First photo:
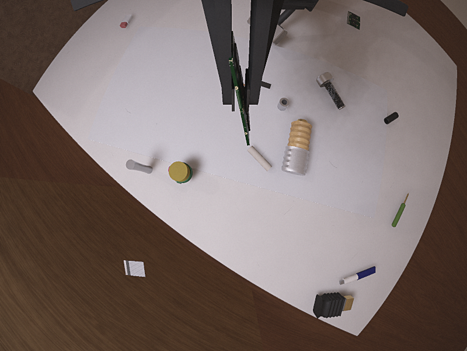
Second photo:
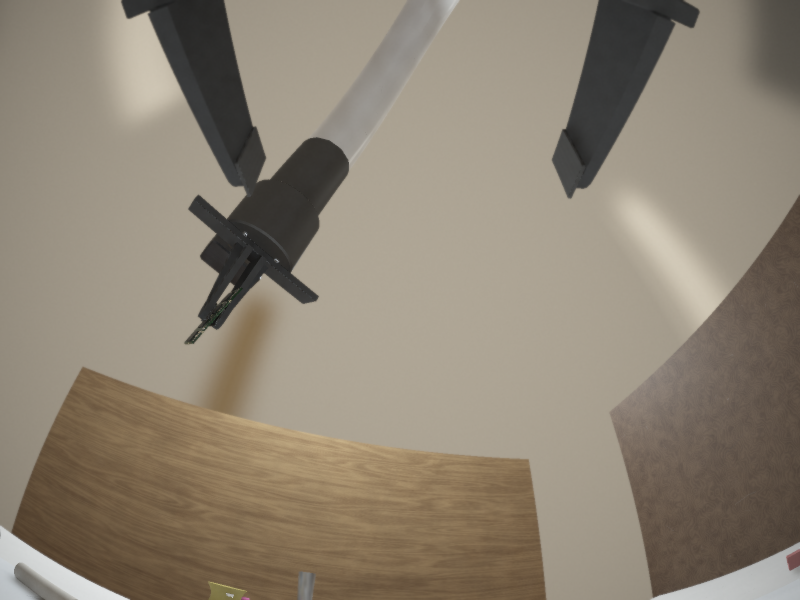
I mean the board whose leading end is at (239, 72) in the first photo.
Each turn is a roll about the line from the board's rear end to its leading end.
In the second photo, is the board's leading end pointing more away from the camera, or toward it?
Toward

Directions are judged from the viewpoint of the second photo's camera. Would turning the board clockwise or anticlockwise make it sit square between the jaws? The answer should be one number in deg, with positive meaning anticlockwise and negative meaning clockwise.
10

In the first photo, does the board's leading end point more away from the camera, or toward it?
Away
